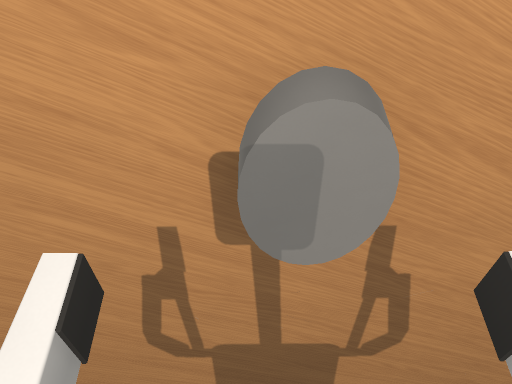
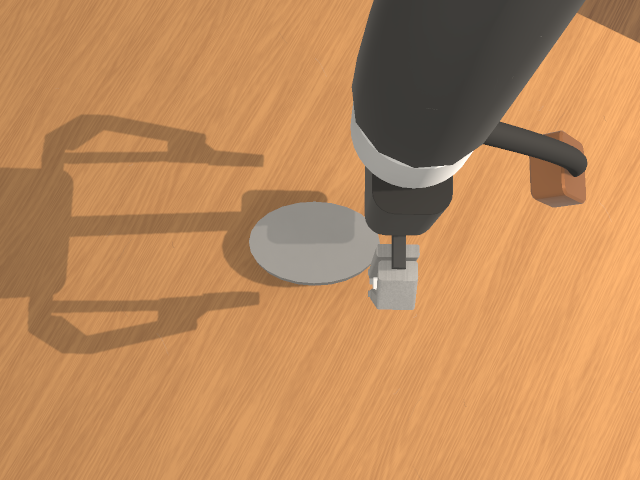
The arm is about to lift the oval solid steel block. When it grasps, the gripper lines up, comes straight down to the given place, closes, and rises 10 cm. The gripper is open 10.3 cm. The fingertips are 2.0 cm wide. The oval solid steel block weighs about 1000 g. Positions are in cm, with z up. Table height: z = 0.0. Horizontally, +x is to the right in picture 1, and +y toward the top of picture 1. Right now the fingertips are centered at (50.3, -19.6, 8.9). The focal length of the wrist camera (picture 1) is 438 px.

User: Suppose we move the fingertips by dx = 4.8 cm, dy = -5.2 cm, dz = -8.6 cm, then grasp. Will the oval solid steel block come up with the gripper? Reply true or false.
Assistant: false
